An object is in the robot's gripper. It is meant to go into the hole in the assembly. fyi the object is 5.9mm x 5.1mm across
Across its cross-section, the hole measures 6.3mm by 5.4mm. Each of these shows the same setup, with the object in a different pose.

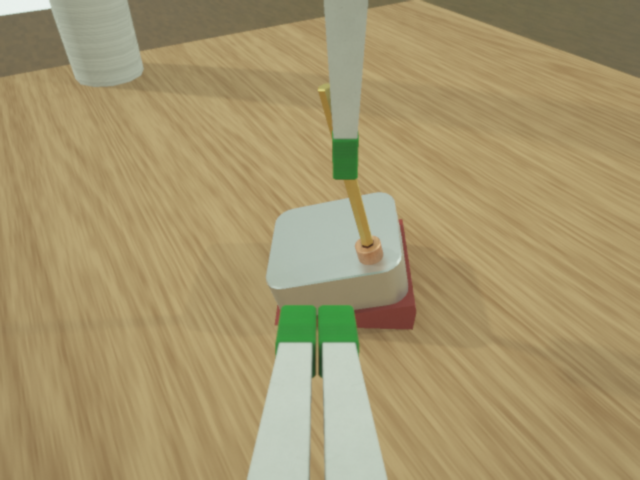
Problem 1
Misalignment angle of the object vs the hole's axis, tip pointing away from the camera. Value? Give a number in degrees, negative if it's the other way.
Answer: 0
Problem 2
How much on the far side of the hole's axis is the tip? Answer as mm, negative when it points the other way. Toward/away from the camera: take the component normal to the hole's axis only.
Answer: 0.0
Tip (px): (367, 242)

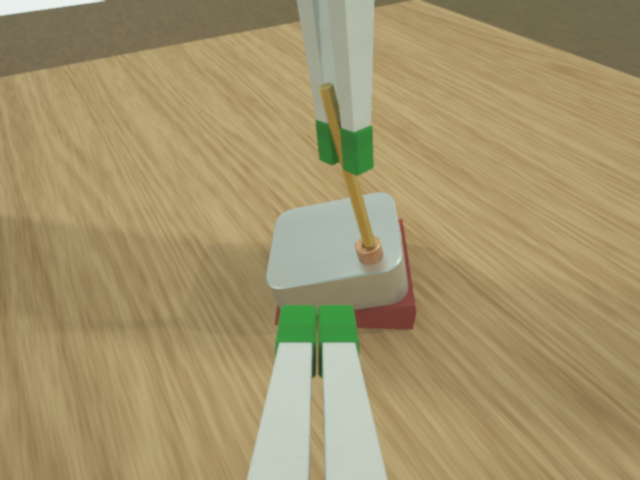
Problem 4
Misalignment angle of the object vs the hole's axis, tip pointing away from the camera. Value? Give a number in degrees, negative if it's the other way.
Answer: -2
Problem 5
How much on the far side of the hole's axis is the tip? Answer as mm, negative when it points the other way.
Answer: -1.7
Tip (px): (369, 244)

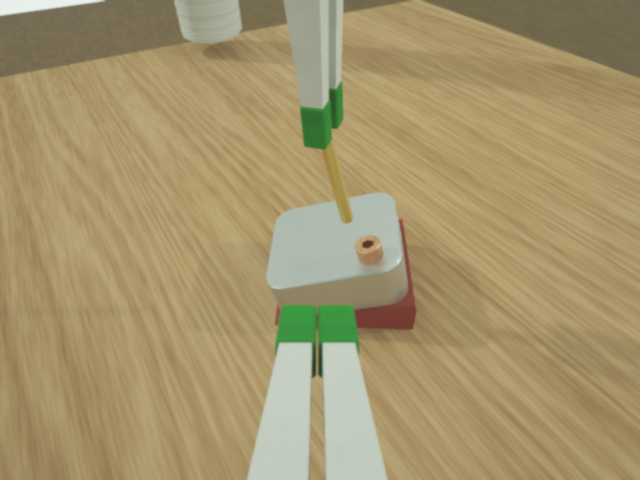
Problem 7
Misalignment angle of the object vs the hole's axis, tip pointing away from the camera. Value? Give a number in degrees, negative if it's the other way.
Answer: -6
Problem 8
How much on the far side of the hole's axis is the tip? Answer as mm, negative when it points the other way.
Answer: 6.7
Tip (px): (347, 220)

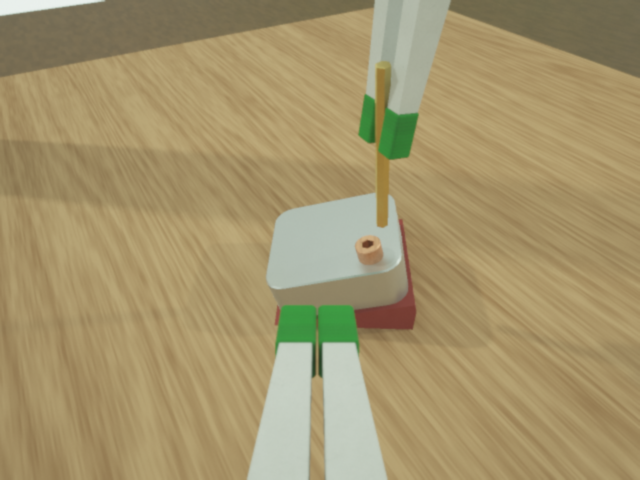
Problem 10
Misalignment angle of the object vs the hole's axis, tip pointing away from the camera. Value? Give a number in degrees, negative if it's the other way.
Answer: 6
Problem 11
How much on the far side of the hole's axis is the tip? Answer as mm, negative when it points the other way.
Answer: 4.5
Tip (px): (381, 224)

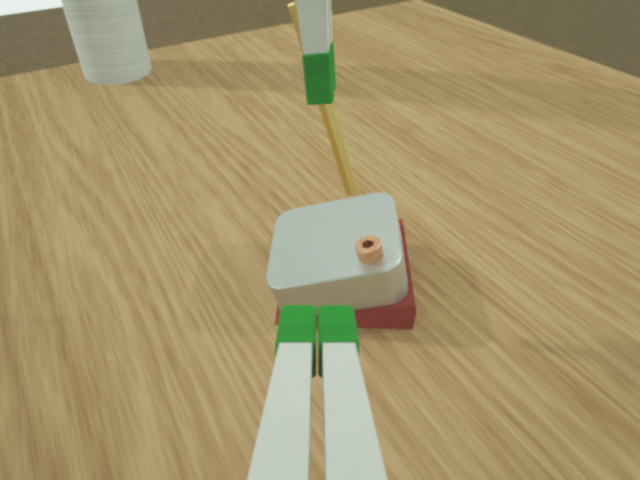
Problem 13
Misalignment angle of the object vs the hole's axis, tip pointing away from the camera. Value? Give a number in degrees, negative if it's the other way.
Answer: -8
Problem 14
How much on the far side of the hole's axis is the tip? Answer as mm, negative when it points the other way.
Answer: 3.0
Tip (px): (352, 192)

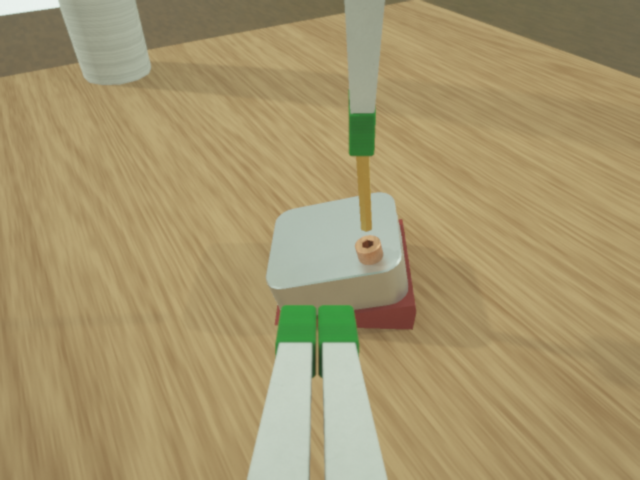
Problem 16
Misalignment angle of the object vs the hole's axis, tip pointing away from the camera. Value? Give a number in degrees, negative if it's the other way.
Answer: -2
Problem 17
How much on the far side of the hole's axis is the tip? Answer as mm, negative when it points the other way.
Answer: 1.6
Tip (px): (366, 228)

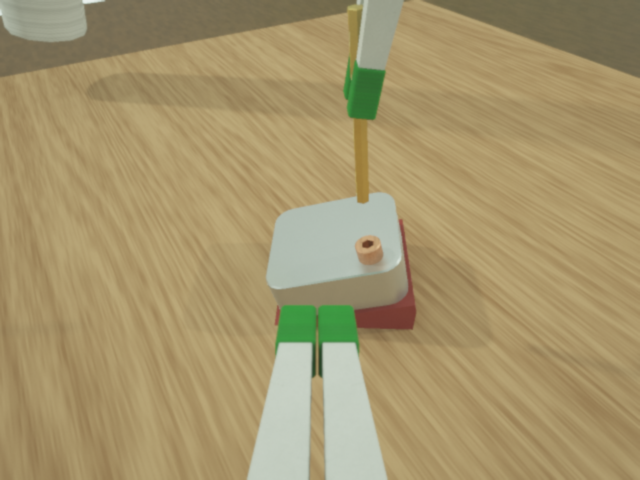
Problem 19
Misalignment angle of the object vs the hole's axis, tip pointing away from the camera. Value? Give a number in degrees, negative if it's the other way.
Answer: 1
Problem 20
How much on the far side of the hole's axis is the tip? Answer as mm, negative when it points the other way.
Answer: -0.6
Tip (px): (362, 200)

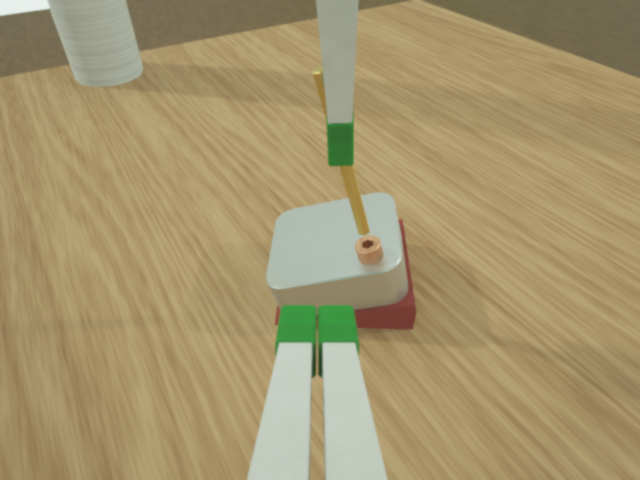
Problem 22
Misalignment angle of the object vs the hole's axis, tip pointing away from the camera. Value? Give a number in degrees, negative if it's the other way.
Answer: 0
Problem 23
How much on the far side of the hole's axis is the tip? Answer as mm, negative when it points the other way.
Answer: 0.0
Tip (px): (364, 232)
